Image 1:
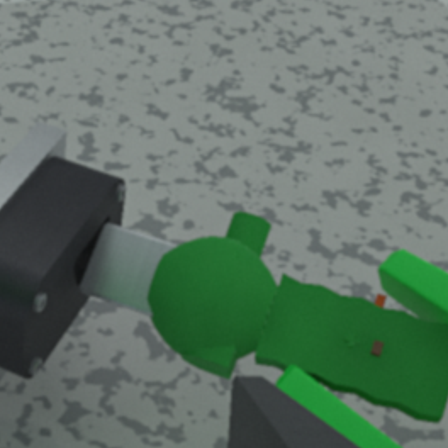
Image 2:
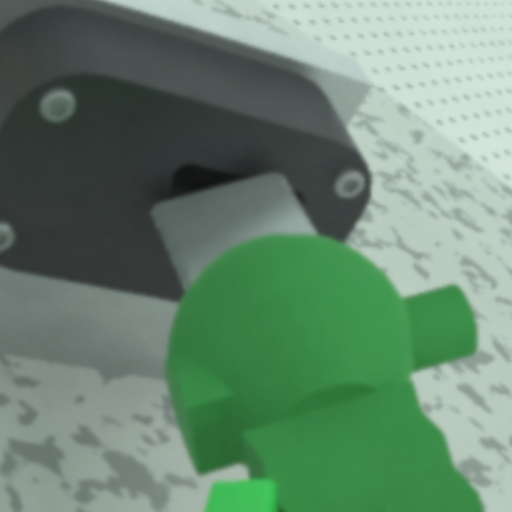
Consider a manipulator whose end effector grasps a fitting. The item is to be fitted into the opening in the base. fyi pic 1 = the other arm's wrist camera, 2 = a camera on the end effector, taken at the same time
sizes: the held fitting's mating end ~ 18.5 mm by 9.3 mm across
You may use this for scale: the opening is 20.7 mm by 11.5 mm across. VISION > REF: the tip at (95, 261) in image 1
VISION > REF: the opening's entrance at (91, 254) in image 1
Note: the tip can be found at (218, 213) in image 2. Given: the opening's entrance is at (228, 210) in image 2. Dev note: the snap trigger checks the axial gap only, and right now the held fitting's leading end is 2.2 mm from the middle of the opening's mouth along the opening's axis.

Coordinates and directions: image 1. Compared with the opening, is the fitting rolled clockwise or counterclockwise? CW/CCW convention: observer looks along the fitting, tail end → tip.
Counterclockwise

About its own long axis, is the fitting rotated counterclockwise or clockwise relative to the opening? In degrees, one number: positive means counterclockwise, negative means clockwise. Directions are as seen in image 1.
32

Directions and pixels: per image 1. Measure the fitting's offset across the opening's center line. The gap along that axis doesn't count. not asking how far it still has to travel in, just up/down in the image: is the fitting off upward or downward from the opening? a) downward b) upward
a

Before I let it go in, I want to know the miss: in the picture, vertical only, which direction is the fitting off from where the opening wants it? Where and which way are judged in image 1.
Down

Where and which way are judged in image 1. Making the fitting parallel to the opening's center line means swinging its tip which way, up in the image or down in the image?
Up

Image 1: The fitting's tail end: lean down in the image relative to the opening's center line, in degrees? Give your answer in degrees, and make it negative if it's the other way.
-2

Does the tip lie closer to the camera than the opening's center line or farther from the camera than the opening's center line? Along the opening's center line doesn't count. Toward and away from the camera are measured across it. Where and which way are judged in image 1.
Closer

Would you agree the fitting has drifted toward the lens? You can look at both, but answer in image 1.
Yes
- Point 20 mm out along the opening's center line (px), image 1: (167, 282)
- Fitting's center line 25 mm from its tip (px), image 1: (194, 294)
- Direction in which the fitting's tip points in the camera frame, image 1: [-0.88, -0.28, 0.38]
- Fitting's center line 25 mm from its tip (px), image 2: (279, 331)
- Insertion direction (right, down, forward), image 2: [-0.35, -0.74, 0.57]
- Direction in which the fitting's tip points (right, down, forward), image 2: [-0.39, -0.72, 0.57]
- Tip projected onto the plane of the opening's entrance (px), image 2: (214, 203)
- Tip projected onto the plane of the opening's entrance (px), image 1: (86, 258)
